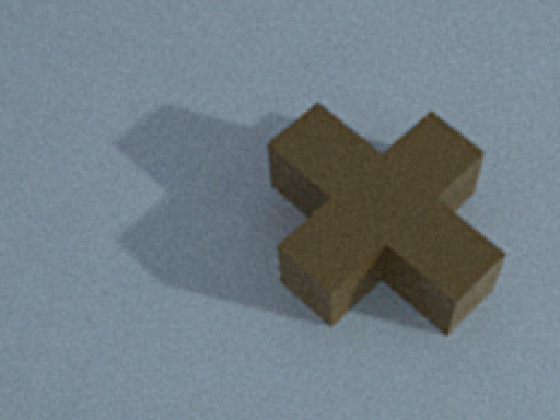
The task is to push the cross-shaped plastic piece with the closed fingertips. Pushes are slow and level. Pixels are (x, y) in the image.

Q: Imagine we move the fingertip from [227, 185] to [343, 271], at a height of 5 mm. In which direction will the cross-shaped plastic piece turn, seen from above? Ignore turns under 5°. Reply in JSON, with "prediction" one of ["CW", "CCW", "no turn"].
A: {"prediction": "CCW"}
